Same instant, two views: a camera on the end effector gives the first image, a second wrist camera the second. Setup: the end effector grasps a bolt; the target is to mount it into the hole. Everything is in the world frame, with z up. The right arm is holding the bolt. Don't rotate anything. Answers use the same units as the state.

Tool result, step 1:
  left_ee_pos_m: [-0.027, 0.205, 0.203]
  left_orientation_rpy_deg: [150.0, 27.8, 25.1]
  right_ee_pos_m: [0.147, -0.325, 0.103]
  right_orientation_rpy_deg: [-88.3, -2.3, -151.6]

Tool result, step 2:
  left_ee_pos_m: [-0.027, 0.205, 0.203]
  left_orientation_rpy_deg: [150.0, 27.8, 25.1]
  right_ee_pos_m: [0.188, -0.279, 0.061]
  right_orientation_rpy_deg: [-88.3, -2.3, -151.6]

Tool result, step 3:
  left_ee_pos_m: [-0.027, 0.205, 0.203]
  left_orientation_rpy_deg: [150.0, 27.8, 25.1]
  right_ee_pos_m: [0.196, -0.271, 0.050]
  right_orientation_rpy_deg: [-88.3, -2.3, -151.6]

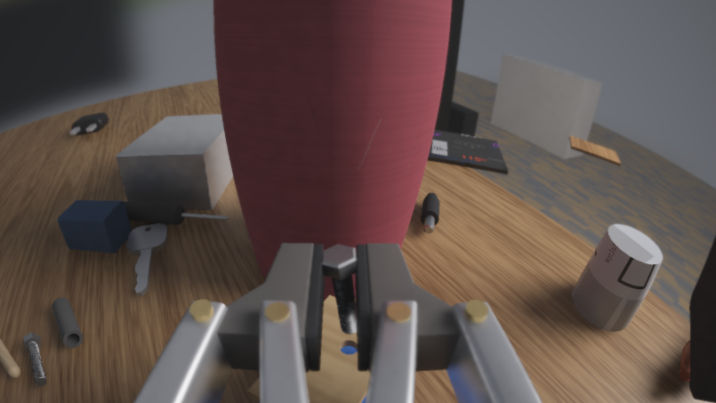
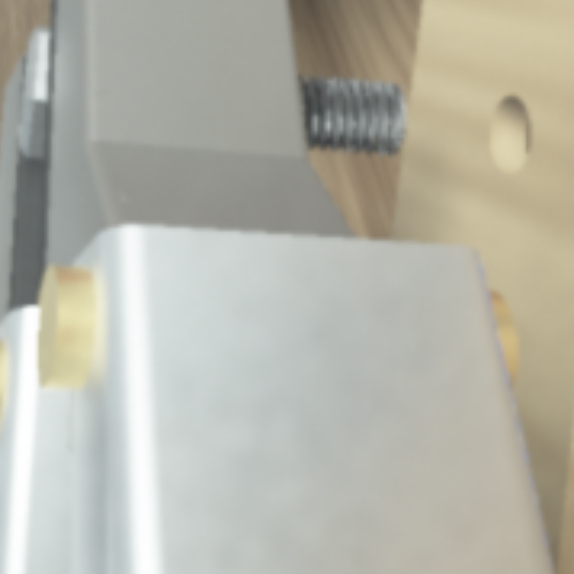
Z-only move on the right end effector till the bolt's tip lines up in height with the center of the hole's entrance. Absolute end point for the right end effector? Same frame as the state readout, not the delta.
[0.196, -0.271, 0.041]
